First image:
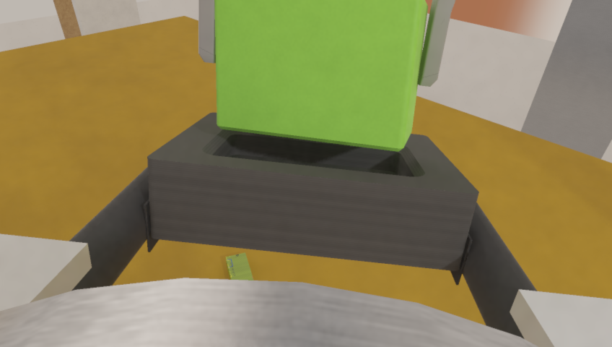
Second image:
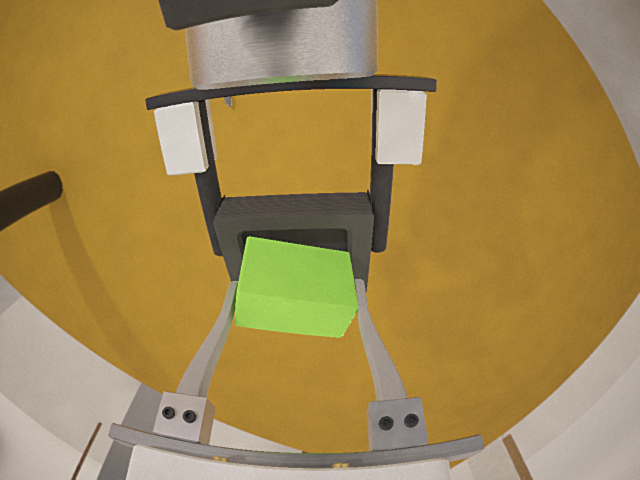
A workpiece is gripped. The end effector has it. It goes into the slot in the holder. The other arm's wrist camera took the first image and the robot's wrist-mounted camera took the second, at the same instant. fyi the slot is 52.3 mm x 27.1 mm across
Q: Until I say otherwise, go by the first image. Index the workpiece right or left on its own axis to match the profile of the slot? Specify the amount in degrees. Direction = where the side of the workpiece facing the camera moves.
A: Right, 16.2 deg
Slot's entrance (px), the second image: (295, 254)
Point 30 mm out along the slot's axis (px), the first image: (327, 34)
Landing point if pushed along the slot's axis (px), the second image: (295, 254)
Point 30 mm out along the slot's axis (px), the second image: (291, 300)
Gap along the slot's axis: 4.6 mm
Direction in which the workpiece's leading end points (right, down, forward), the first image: [-0.06, 0.95, 0.31]
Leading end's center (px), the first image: (316, 131)
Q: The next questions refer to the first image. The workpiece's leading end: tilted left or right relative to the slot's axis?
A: Right
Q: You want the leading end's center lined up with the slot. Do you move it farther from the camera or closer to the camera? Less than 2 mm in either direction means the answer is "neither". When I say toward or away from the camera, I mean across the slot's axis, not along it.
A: neither
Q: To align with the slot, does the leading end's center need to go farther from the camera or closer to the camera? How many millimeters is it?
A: Closer, 0.6 mm
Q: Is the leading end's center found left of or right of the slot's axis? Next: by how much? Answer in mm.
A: 0.0 mm
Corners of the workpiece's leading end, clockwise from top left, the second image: (249, 236), (347, 252), (334, 281), (245, 269)
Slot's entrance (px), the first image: (315, 148)
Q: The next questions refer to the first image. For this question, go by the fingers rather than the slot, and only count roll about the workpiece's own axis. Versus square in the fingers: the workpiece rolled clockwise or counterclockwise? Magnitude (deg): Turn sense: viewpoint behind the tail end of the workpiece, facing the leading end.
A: Clockwise, 16.3 deg
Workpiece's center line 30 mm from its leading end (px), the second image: (294, 310)
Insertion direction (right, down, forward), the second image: [0.01, -0.61, 0.79]
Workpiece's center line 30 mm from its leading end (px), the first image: (323, 14)
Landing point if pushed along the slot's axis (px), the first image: (315, 147)
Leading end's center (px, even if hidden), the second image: (295, 261)
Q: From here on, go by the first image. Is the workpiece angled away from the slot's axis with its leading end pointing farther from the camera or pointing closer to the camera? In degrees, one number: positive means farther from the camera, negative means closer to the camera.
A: -2.0
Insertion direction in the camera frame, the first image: [-0.10, 0.93, 0.34]
